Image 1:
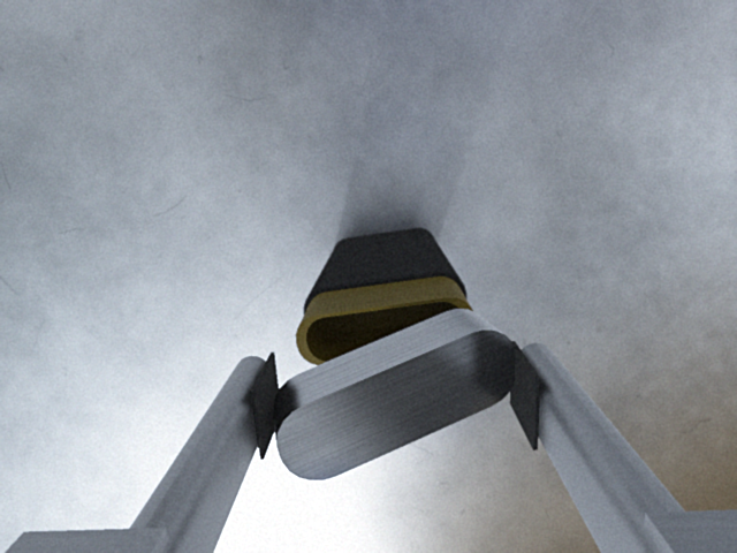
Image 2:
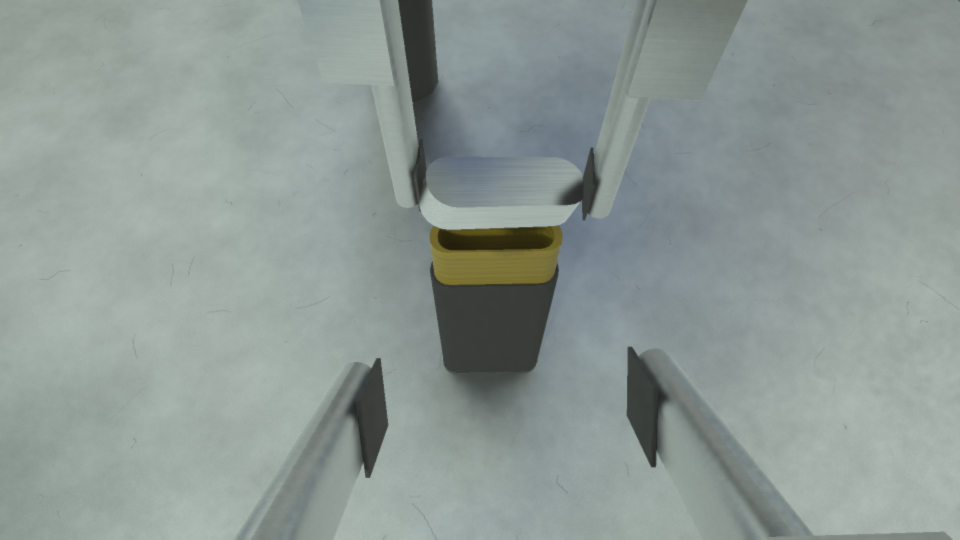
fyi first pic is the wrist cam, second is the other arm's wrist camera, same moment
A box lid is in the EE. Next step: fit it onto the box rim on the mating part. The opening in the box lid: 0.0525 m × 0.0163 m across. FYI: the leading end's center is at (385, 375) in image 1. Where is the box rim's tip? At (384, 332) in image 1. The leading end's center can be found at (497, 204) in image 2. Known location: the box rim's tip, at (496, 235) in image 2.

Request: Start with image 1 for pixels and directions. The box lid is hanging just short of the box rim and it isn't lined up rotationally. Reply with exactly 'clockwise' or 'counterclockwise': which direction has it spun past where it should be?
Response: counterclockwise

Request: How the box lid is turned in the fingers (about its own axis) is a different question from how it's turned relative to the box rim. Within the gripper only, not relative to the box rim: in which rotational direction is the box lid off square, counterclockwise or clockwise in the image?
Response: Counterclockwise

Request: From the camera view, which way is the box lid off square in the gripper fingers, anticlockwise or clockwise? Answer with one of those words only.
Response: anticlockwise

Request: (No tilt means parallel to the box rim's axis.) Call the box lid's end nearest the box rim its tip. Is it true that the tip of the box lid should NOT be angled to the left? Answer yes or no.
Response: yes

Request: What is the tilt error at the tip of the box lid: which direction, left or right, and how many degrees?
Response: Left, 15°

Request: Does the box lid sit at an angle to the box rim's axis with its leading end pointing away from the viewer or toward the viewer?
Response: toward

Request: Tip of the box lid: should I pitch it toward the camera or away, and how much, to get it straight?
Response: Away, 3°

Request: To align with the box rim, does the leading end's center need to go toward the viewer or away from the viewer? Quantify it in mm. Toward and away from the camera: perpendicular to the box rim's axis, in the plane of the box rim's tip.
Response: 3 mm toward

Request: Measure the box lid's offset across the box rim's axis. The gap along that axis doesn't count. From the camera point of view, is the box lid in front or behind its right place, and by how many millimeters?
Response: Behind, 3 mm
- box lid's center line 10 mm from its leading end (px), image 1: (397, 396)
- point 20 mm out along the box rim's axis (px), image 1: (385, 361)
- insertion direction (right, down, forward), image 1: [0.03, -0.24, 0.97]
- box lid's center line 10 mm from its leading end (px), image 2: (505, 187)
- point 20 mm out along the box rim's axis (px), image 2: (497, 202)
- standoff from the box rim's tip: 23 mm
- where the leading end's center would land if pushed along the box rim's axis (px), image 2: (495, 240)
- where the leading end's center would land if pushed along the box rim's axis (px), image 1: (385, 341)

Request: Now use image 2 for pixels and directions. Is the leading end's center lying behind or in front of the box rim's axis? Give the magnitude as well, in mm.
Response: 3 mm in front

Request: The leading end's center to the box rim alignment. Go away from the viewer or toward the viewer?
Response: away
